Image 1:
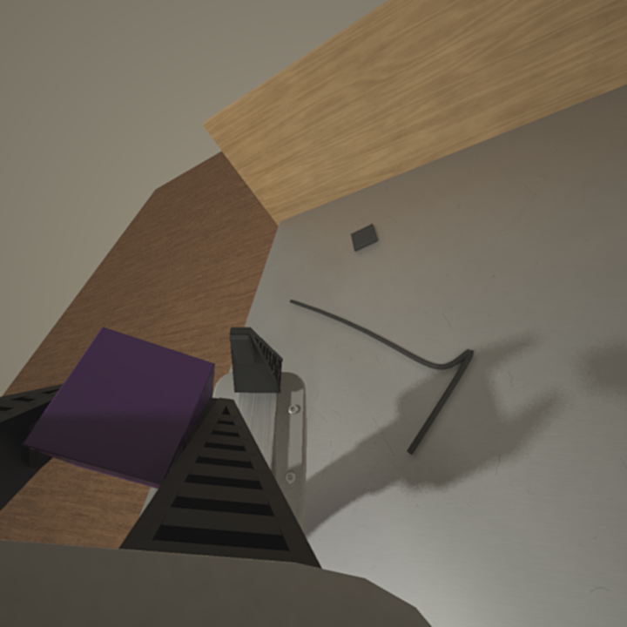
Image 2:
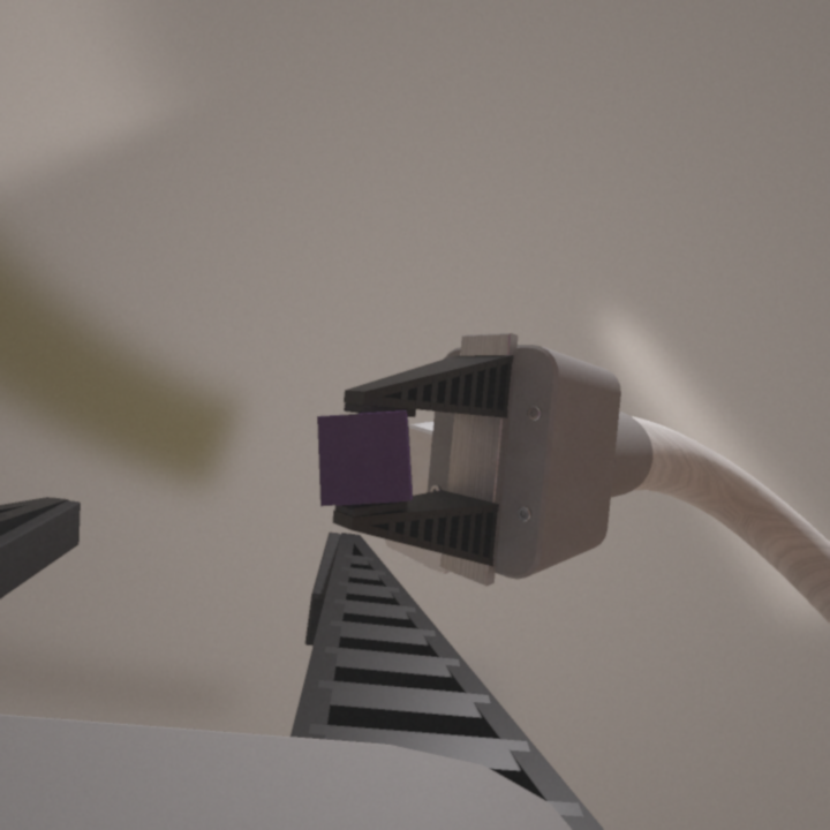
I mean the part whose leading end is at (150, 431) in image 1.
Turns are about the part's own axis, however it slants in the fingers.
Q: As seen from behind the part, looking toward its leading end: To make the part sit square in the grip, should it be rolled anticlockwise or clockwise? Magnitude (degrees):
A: 9.0 degrees anticlockwise
